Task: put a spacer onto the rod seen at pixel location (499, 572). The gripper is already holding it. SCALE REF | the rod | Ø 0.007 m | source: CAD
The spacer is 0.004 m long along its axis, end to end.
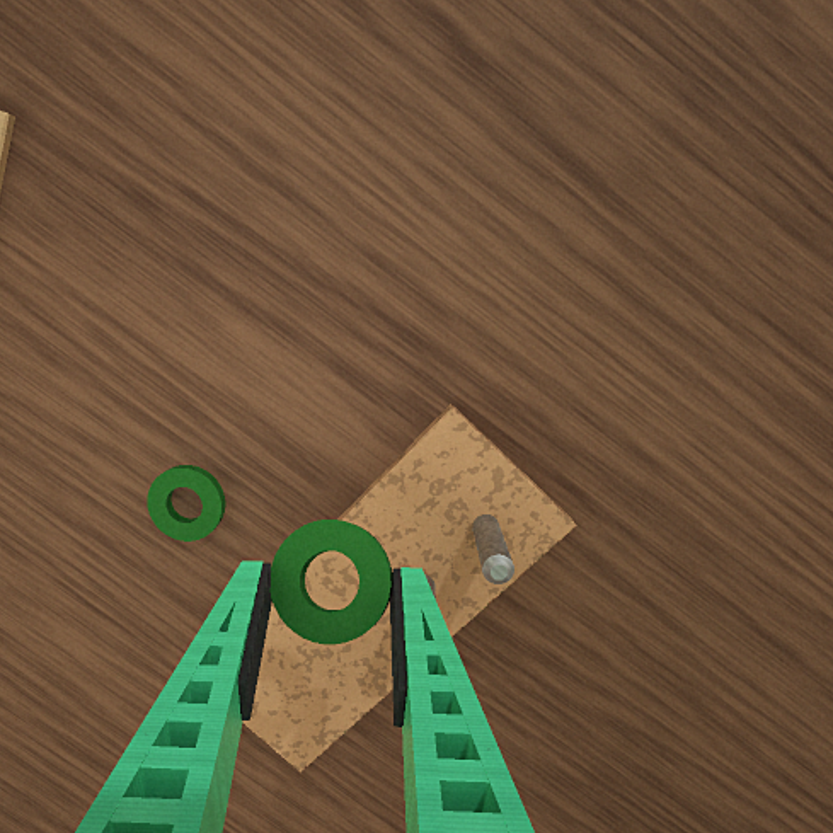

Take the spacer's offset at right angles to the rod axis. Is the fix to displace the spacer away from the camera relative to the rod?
Yes

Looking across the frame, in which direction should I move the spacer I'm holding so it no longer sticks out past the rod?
To the right.

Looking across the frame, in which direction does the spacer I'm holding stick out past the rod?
To the left.

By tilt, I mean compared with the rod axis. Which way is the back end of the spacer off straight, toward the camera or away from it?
Toward the camera, by 22°.

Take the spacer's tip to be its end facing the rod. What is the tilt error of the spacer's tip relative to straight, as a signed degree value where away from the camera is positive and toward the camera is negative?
+22°
